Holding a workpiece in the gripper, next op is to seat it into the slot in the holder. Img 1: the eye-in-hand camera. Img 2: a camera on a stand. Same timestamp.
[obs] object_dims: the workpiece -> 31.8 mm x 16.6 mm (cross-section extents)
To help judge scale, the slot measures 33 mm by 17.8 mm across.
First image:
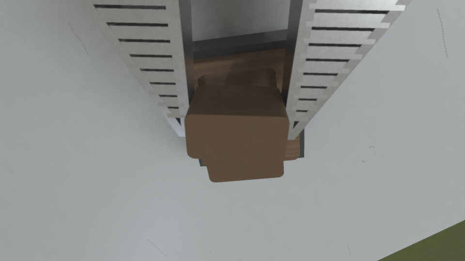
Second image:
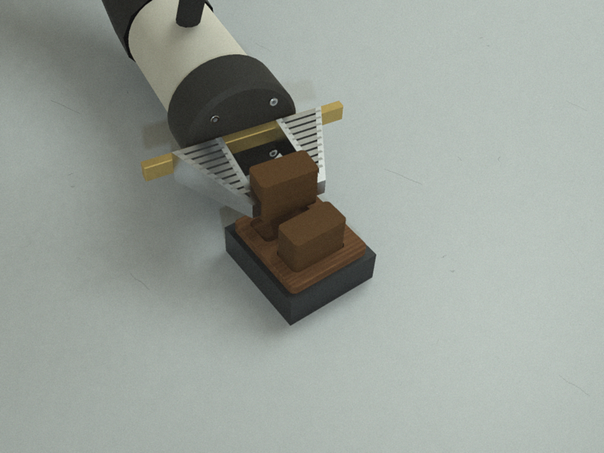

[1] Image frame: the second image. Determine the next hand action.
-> Roll the workpiece 8.5° counterclockwise, as seen from its rear end. Then slide it straight in.
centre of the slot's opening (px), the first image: (238, 91)
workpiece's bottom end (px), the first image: (237, 105)
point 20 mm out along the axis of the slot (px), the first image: (237, 113)
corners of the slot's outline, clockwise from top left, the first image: (196, 76), (275, 66), (277, 105), (204, 113)
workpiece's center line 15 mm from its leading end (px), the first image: (236, 125)
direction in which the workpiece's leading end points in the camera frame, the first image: [0.03, -0.52, 0.86]
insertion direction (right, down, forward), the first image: [0.03, -0.52, 0.85]
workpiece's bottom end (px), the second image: (283, 201)
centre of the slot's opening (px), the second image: (283, 219)
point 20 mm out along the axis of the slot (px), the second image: (283, 193)
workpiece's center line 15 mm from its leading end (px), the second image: (283, 180)
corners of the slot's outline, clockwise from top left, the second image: (247, 222), (298, 197), (317, 217), (267, 243)
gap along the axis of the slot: 14 mm
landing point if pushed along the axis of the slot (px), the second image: (282, 219)
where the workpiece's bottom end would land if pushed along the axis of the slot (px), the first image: (237, 91)
